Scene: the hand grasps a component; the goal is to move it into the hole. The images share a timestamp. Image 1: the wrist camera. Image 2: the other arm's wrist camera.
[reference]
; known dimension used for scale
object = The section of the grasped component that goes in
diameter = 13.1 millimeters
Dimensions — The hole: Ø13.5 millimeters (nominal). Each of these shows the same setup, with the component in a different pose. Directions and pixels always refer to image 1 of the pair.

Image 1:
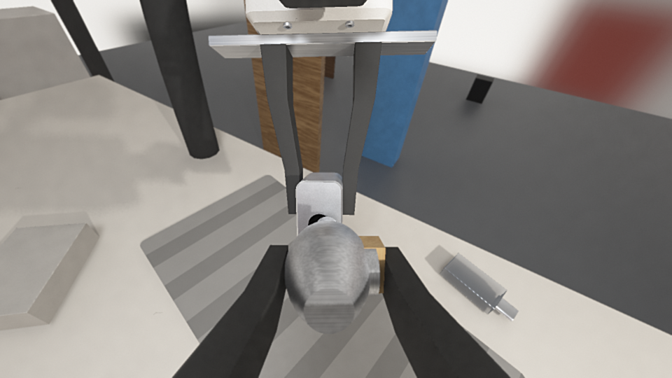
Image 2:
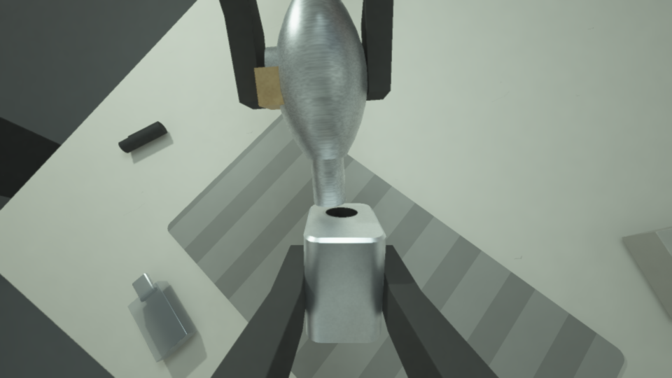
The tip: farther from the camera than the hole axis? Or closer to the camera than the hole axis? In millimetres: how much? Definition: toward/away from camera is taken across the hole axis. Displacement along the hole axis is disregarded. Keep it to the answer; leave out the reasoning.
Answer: Closer, 1 mm
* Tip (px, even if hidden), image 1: (326, 227)

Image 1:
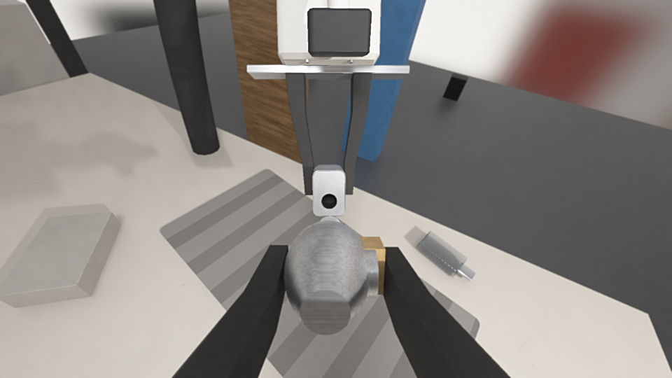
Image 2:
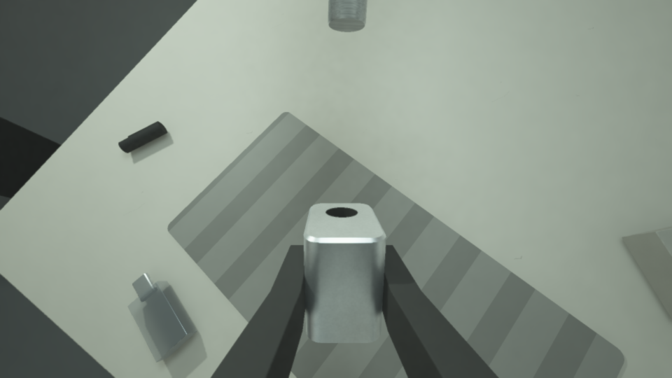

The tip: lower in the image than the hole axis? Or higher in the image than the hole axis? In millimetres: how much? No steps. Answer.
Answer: Higher, 3 mm
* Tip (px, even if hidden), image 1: (329, 226)
